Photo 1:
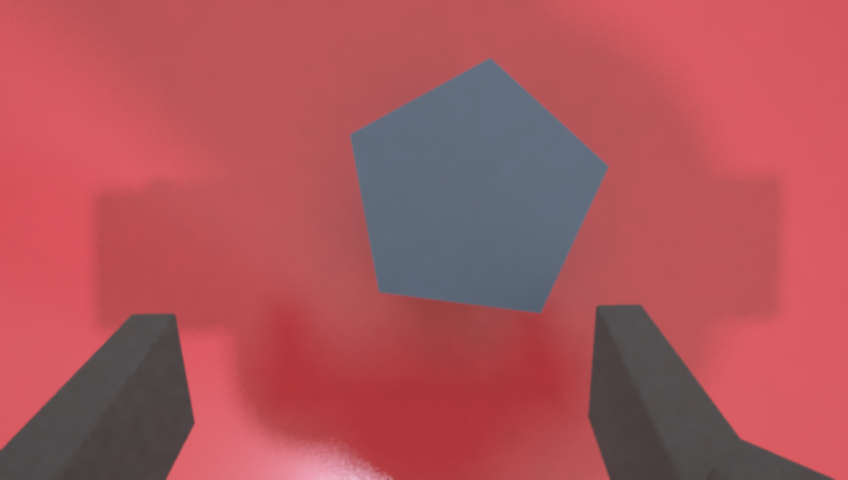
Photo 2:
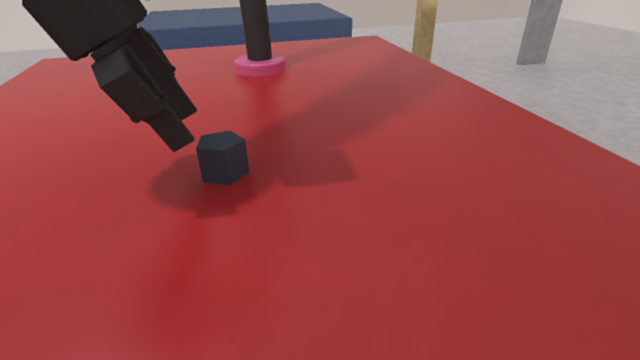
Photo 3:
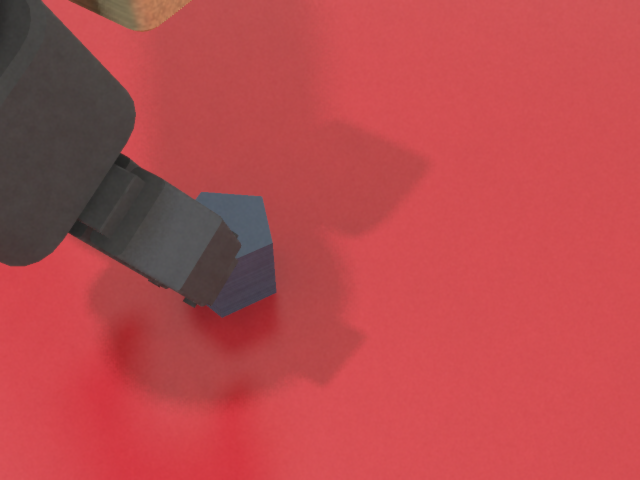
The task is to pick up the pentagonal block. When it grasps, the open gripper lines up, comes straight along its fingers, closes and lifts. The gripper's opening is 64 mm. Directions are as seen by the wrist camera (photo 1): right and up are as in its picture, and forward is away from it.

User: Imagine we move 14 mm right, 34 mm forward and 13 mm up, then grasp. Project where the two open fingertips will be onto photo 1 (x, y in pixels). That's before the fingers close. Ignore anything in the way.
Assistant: [308, 279] and [618, 273]

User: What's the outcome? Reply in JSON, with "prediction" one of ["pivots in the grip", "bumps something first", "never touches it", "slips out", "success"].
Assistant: {"prediction": "success"}
